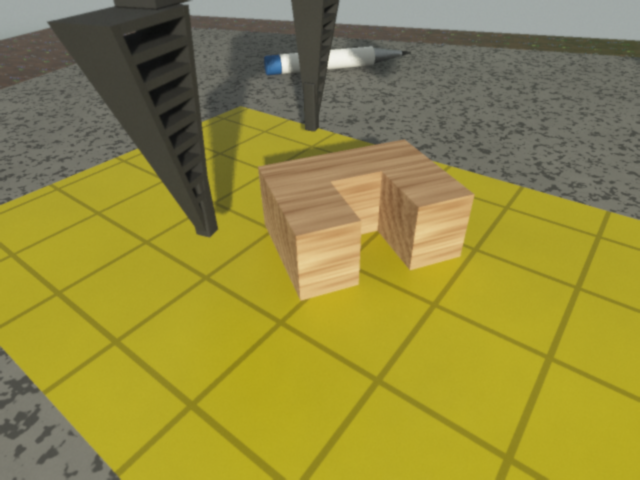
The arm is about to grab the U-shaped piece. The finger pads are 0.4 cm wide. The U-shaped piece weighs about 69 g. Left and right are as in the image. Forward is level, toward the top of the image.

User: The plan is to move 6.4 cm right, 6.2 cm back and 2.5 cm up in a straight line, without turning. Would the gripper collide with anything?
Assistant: No.
